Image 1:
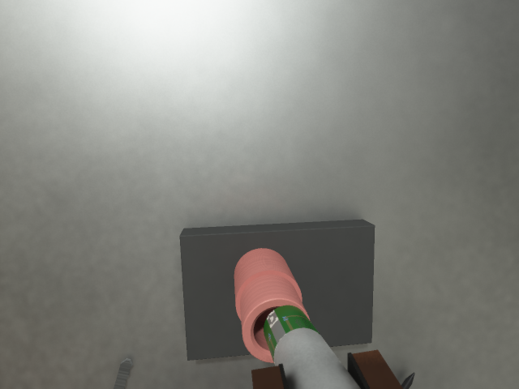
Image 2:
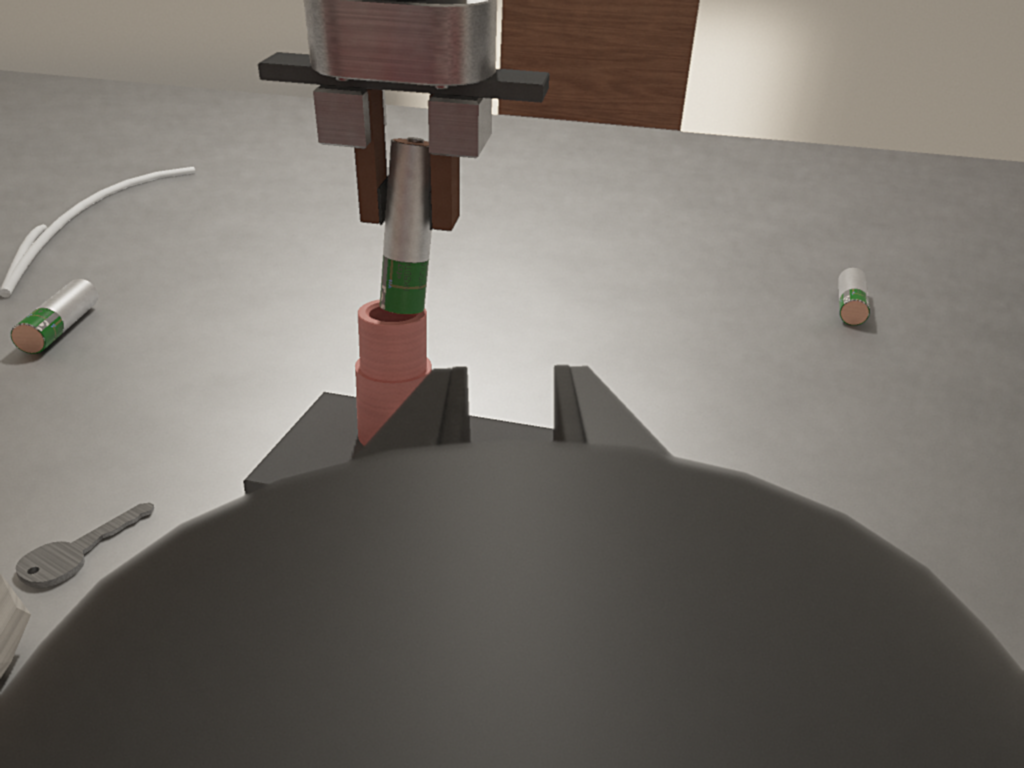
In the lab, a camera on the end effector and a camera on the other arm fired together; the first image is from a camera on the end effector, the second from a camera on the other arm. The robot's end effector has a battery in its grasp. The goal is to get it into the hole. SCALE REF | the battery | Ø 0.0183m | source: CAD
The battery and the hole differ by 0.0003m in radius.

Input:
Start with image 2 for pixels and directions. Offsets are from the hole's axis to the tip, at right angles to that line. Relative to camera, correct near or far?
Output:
Near
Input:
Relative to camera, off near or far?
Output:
Far
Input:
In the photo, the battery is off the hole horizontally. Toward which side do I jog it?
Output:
The left side
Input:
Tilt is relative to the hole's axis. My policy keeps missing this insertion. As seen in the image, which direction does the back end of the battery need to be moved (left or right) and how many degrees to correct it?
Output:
Left, 5 degrees
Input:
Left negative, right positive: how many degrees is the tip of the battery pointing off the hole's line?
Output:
-5°
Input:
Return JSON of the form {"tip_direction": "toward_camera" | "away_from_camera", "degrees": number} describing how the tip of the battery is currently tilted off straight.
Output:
{"tip_direction": "toward_camera", "degrees": 6}
